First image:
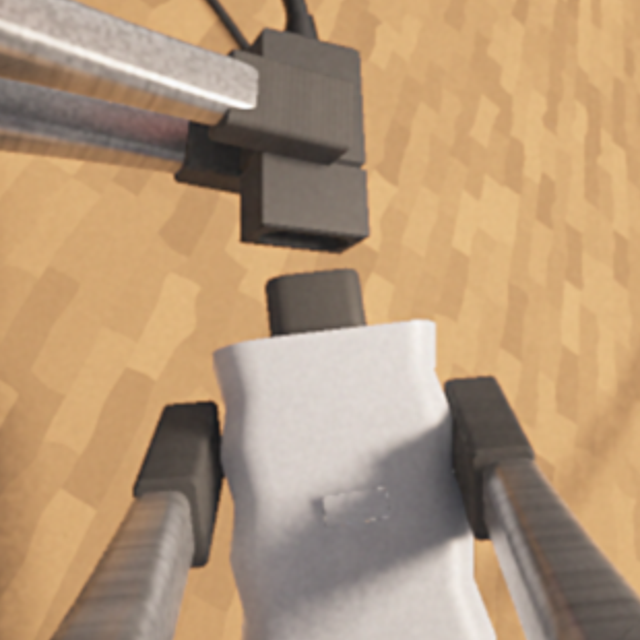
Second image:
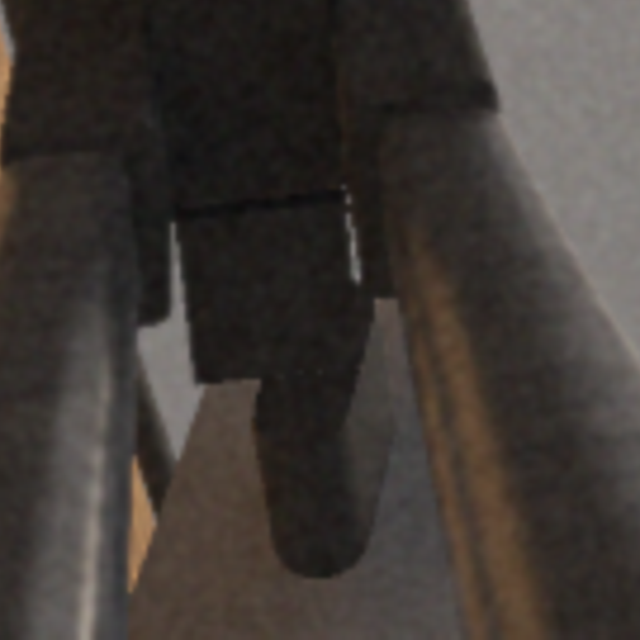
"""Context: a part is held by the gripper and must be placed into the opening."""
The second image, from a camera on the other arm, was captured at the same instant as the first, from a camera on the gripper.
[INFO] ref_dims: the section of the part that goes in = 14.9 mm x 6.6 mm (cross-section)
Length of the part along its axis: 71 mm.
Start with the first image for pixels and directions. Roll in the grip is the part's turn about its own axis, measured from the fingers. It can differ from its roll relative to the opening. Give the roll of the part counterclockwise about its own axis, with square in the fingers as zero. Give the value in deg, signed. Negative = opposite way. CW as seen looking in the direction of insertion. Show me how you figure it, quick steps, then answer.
Across its tip, its midline runs from (266, 281) to (355, 271)
Square in the fingers, that would run from (266, 283) to (356, 270)
So it's rolled about 9° clockwise
Answer: -9

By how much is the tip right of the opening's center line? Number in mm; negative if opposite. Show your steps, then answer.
Tip at (311, 276), opening at (304, 241)
Gap along the axis ≈ 6.5 mm
Pushed straight in, it lands at (310, 236)
Its miss has a component of 5.8 px right
Scale that way ≈ 6.3 px/mm
Offset = 5.8 / 6.3 = 0.9 mm
Answer: 0.9

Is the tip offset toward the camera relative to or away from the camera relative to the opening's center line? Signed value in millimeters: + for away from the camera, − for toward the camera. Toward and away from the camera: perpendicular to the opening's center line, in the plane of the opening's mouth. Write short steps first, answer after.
The first image: tip at (311, 276), opening at (304, 241)
The second image: tip at (316, 357), opening at (269, 276)
Let g be the gap along the axis, d the offset away from the first image's camera, and s the offset to the right in the first image
s ≈ 0.9 mm
In the first image it looks 5.5 mm out along the axis: 0.95 g + 0.3 d = 5.5
In the second image it looks 2.5 mm across the axis (right is positive): -0.9 d + 0.44 s = 2.5
Solving: g = 6.5 mm, d = -2.3 mm
Answer: -2.3

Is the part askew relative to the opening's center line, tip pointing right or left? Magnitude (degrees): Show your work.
Tip at (311, 276)
30 mm back along its center line: (339, 483)
If it were straight, that would be at (316, 485)
The difference has a component of 23.4 px right
At about 7.15 px/mm, that's 23.4 / 7.15 = 3.3 mm
Its back end leans asin(3.3 / 30) = 6° that way, so its tip points left
Answer: Left, 6 deg

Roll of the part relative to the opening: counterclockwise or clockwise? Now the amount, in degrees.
Counterclockwise, 19 deg
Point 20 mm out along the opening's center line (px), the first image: (307, 368)
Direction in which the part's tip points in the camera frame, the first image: [-0.15, -0.91, 0.38]
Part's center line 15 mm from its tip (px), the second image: (342, 522)
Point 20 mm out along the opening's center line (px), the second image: (296, 526)
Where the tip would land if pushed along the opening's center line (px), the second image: (307, 273)
